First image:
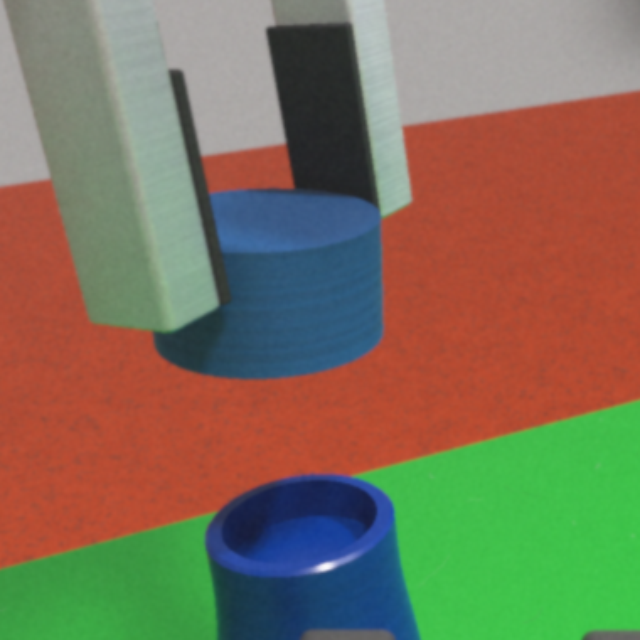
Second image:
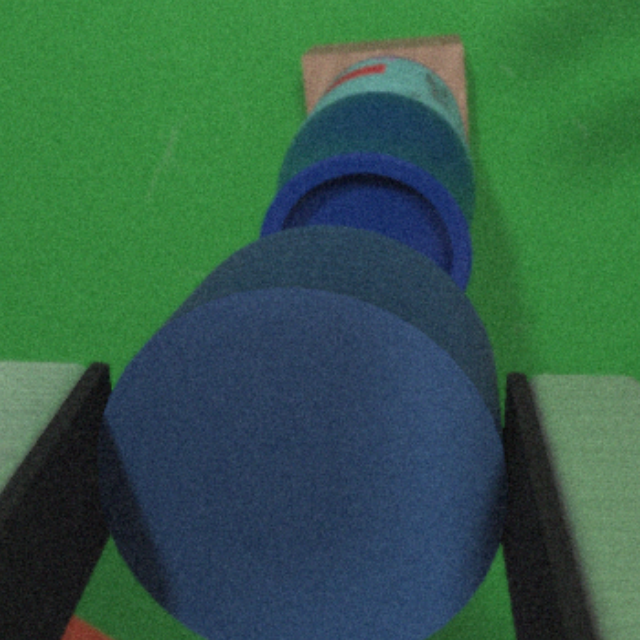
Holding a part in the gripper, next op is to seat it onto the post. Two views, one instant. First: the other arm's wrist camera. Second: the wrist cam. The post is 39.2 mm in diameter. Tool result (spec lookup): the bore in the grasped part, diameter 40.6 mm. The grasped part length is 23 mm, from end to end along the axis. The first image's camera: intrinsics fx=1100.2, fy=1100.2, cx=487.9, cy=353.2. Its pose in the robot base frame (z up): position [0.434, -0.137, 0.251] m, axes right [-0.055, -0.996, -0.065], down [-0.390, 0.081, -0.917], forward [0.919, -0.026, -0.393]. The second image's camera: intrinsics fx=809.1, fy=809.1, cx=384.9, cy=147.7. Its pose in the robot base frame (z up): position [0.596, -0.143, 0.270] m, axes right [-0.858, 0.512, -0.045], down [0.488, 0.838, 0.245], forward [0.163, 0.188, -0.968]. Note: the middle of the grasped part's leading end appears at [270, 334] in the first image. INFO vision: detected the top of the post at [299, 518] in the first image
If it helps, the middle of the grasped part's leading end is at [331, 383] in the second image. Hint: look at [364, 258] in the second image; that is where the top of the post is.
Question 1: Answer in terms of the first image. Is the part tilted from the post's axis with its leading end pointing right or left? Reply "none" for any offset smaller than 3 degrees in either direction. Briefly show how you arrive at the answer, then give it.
Leading end at [270, 334]
20 mm back along its center line: [264, 235]
If it were straight, that would be at [255, 235]
The difference has a component of 8.9 px right
At about 5.44 px/mm, that's 8.9 / 5.44 = 1.6 mm
Its back end leans asin(1.6 / 20) = 5° that way, so its leading end points left
Answer: left
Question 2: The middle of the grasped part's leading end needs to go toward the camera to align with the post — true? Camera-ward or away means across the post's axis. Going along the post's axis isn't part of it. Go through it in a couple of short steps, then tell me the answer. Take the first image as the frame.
The first image: leading end at [270, 334], post at [299, 518]
The second image: leading end at [331, 383], post at [364, 258]
Let g be the gap along the axis, d the offset away from the first image's camera, and s the offset to the right in the first image
s ≈ -0.1 mm
In the first image it looks 36.1 mm out along the axis: 0.86 g + 0.51 d = 36.1
In the second image it looks -1.2 mm across the axis (right is positive): -0.63 d - 0.78 s = -1.2
Solving: g = 40.8 mm, d = 2.0 mm
Answer: yes
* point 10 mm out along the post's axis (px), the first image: [293, 476]
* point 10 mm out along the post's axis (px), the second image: [360, 280]
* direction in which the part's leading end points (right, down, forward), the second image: [0.09, -0.18, 0.98]
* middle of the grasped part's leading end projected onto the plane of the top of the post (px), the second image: [356, 265]
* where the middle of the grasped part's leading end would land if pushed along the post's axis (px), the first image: [298, 513]
